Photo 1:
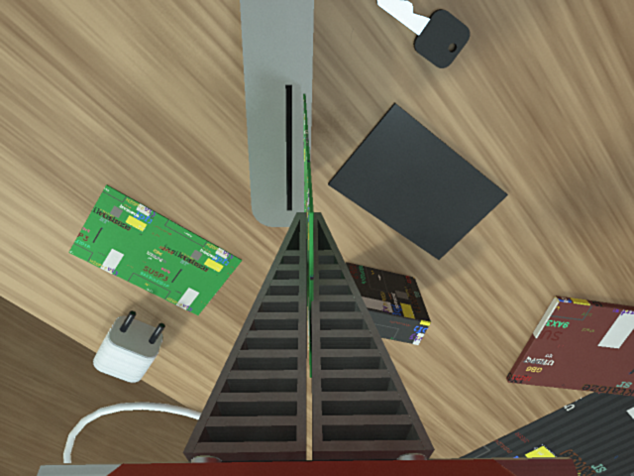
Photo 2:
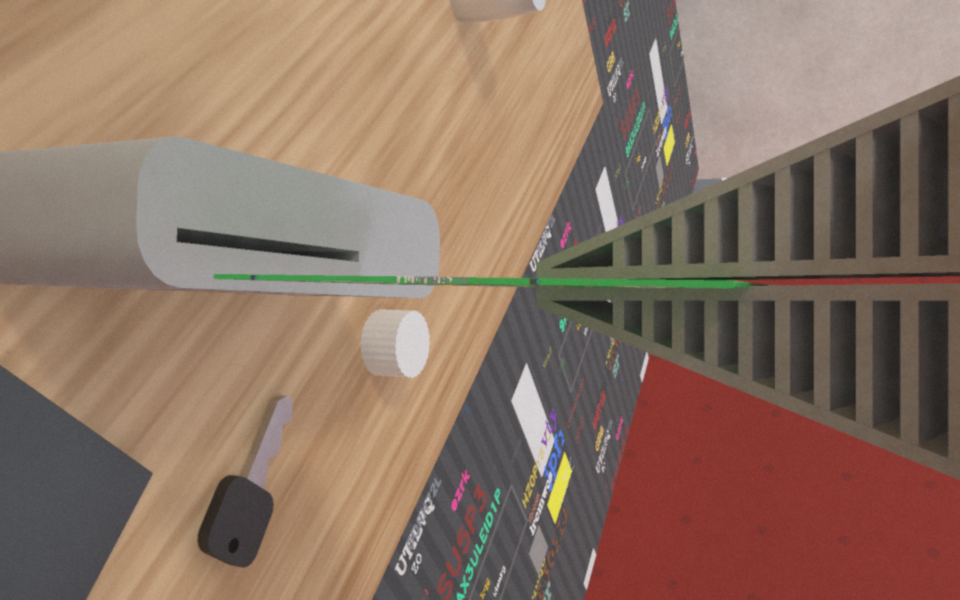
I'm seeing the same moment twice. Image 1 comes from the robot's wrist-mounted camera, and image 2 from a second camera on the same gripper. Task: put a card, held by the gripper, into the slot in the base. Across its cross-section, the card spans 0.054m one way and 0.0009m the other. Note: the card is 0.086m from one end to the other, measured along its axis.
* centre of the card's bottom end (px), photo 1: (304, 160)
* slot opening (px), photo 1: (289, 152)
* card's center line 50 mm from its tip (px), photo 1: (307, 227)
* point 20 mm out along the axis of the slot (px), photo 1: (288, 172)
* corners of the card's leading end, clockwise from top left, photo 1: (303, 97), (305, 97), (306, 214), (304, 214)
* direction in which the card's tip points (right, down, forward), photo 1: [-0.04, -0.56, 0.83]
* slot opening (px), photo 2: (281, 247)
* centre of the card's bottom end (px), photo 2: (315, 279)
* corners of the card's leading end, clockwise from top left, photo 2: (218, 274), (388, 280), (388, 284), (218, 279)
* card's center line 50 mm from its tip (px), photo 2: (547, 283)
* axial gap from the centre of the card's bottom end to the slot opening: 9 mm
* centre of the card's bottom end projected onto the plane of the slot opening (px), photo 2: (280, 279)
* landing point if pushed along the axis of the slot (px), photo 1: (304, 152)
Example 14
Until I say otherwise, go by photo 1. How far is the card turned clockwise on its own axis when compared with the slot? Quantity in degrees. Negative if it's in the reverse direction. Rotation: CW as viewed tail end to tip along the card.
-1
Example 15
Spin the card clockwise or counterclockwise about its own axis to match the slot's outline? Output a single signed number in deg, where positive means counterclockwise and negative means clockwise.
-1
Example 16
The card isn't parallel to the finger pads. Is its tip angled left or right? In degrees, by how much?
left, 1°
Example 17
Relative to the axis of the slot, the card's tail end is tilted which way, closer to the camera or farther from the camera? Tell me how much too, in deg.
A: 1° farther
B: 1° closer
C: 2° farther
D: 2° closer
C
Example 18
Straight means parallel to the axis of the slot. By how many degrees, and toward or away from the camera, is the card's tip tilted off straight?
2 degrees, toward the camera.
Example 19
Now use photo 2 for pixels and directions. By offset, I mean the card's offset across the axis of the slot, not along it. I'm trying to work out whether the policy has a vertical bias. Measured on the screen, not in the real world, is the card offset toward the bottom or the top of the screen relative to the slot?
Bottom
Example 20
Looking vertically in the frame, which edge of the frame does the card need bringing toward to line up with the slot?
The top edge
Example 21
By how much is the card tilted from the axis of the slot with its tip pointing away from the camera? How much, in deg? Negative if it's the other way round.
2
